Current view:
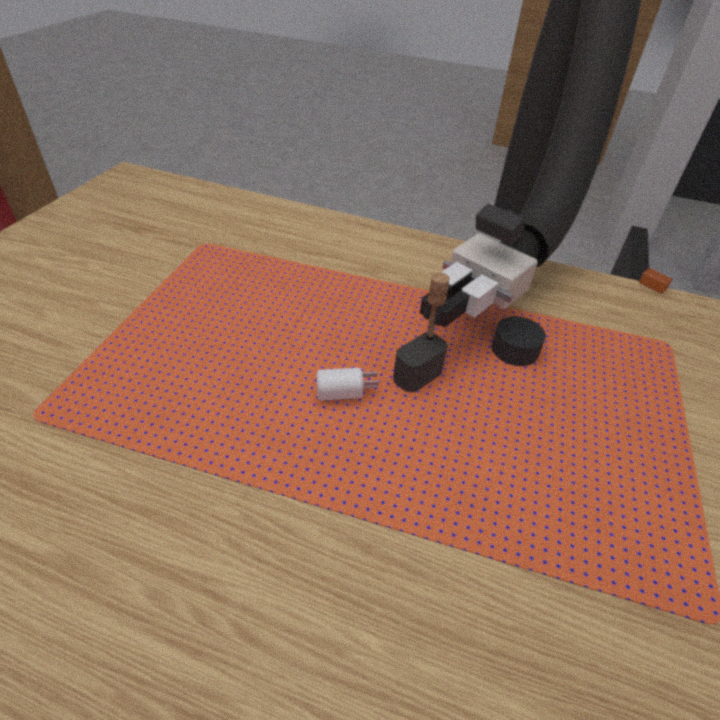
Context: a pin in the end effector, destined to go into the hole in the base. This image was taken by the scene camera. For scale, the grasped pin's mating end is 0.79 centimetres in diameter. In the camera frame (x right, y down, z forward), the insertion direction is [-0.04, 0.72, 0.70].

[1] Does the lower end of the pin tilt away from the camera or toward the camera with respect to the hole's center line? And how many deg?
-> 0°
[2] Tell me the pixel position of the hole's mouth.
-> (429, 338)
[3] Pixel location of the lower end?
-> (429, 336)
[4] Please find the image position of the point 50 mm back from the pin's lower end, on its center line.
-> (436, 300)
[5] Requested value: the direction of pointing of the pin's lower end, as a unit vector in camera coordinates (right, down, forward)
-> [-0.05, 0.72, 0.70]
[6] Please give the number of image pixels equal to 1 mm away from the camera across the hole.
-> 0.6
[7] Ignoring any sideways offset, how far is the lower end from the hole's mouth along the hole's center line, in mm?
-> 1.9 mm
